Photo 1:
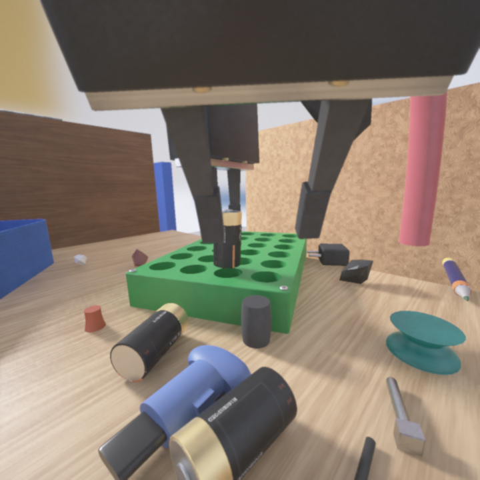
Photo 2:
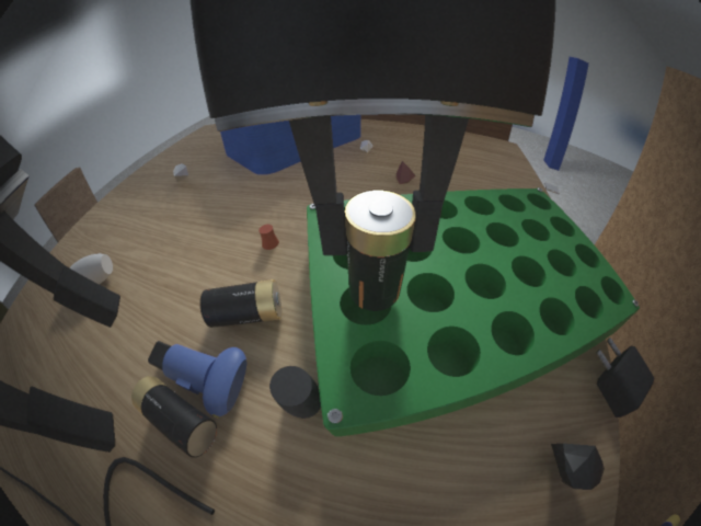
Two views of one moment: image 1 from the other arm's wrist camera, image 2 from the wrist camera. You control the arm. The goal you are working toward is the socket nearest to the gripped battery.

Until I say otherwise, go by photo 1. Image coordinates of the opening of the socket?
(228, 272)
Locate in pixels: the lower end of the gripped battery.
(227, 264)
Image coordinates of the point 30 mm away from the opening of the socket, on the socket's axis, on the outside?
(227, 241)
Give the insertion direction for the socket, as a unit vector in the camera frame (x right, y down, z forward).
[0.02, 0.97, 0.22]
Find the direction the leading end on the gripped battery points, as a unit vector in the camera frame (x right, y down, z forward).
[-0.02, 0.97, 0.23]
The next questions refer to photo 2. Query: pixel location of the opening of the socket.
(365, 302)
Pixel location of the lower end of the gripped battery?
(374, 289)
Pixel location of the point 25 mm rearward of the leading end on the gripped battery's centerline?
(377, 256)
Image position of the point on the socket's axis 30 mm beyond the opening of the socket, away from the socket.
(366, 262)
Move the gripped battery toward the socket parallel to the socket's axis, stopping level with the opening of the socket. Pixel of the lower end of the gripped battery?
(374, 296)
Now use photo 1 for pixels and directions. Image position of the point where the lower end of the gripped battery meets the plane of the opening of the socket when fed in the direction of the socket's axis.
(227, 270)
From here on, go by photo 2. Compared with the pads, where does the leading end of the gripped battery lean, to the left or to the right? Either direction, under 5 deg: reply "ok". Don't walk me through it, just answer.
ok
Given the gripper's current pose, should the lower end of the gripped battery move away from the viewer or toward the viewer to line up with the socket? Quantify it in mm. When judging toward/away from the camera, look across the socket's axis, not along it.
3.8 mm toward
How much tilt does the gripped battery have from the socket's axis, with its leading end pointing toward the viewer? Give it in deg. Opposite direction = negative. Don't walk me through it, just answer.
-2
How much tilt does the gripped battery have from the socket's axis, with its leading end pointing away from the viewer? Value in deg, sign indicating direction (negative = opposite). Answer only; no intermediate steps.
2
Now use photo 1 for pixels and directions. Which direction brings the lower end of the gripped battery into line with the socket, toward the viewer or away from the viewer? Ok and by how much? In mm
5.7 mm toward
